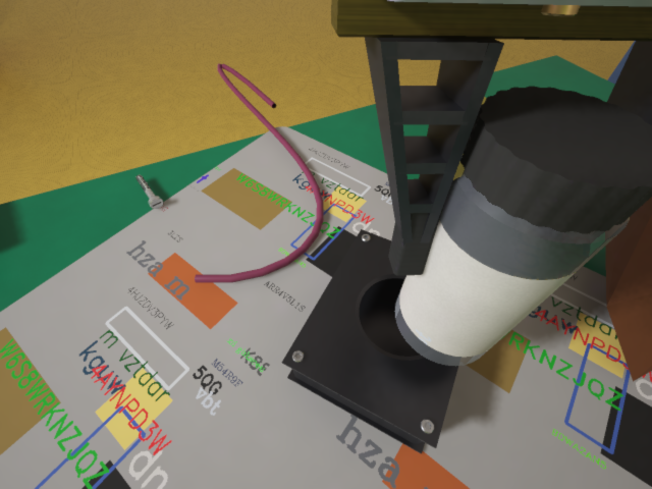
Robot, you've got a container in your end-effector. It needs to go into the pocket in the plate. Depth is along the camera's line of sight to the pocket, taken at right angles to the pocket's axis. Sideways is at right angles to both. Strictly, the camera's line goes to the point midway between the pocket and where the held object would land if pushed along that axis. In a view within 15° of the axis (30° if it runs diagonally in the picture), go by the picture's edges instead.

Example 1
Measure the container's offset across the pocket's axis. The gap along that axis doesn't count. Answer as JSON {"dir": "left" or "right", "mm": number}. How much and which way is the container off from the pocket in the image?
{"dir": "right", "mm": 17}
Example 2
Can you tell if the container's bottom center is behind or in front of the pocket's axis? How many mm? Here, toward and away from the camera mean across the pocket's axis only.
3 mm in front
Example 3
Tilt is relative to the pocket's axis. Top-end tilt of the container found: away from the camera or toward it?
The top end is tilted 2.8° away from the camera.
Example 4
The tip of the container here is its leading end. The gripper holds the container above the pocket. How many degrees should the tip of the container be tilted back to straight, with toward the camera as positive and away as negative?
-2.8°
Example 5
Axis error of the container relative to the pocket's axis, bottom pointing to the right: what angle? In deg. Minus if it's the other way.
-0.7
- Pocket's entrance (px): [401, 313]
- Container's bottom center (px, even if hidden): [441, 320]
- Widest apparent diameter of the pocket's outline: 88 px
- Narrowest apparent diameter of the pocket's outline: 75 px
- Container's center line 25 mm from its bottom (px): [461, 290]
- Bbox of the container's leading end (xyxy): [398, 284, 484, 362]
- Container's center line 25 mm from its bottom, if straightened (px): [459, 291]
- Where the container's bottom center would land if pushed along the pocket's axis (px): [430, 335]
